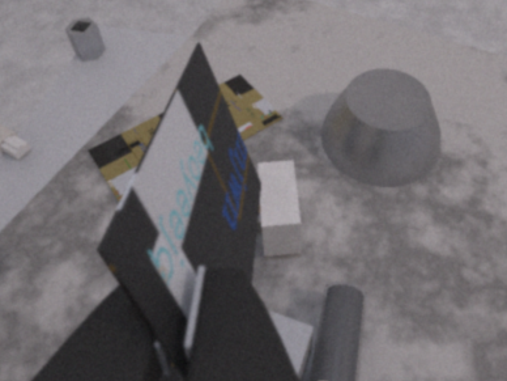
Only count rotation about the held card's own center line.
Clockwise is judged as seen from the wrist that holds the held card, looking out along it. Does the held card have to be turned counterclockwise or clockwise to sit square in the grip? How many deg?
clockwise, 18°
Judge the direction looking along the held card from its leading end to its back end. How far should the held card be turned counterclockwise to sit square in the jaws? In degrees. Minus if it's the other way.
+18
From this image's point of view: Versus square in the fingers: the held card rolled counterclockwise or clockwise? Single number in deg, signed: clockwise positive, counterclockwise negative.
-18
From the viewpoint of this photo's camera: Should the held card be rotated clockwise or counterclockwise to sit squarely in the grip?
clockwise
